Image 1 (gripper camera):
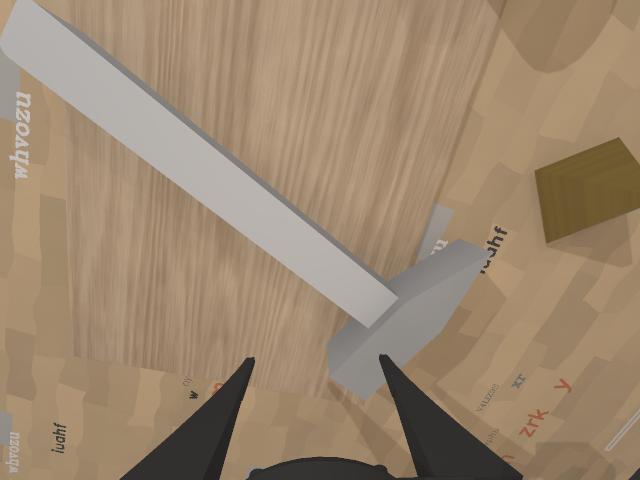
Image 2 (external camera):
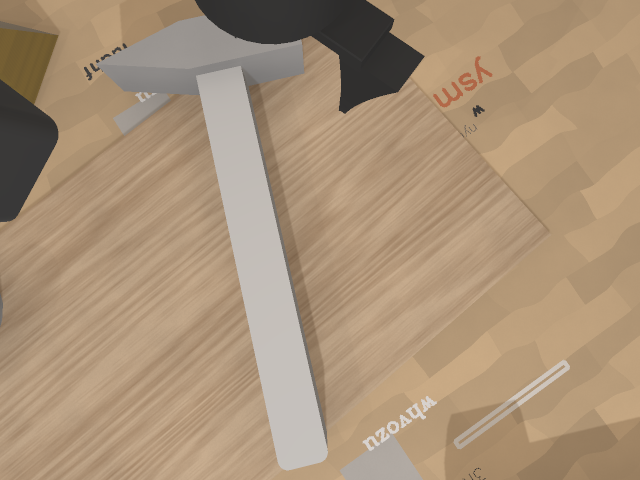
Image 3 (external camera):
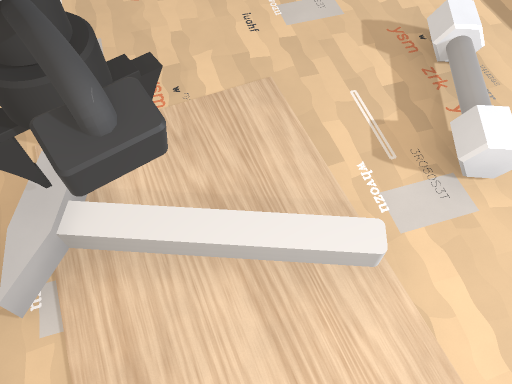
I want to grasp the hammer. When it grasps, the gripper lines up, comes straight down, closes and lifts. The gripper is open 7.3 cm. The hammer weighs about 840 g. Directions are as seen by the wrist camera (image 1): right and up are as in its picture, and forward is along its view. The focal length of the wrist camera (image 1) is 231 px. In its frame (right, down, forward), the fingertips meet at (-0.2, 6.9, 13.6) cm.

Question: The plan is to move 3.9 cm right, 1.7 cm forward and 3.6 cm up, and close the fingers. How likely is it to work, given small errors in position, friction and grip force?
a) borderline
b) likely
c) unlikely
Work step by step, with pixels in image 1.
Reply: Open fingertips: (322, 292) and (432, 290)
Their height above the table: 1.6 cm
Way in: a finger hits the hammer at (446, 299).
Answer: c
